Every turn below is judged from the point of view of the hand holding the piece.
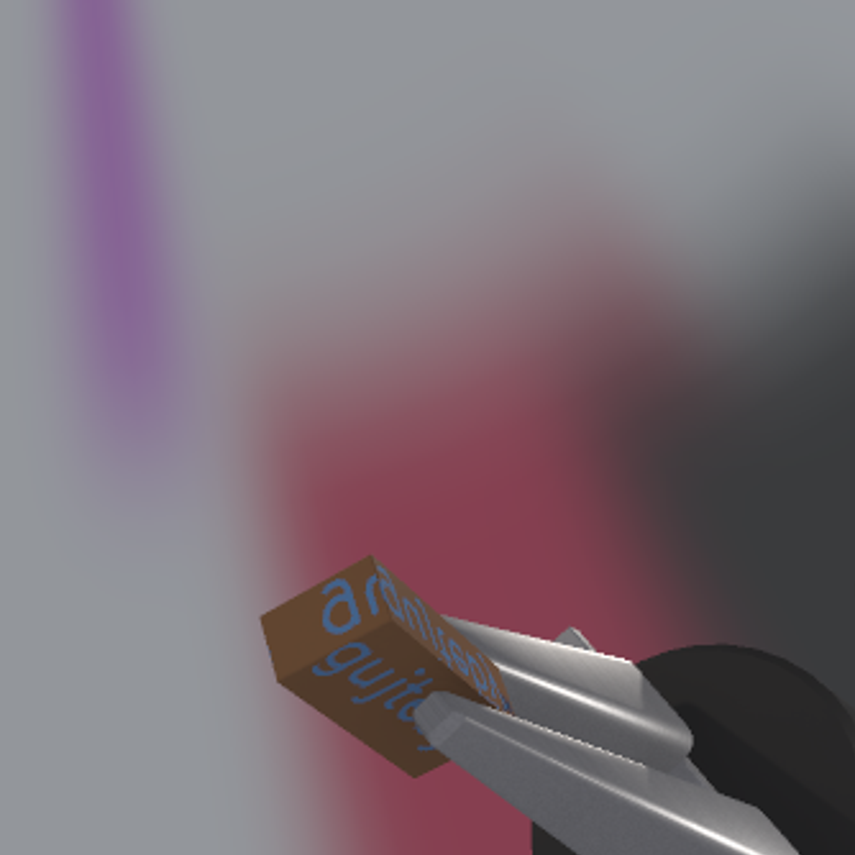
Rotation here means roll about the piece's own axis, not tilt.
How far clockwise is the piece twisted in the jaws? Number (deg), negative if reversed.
-16
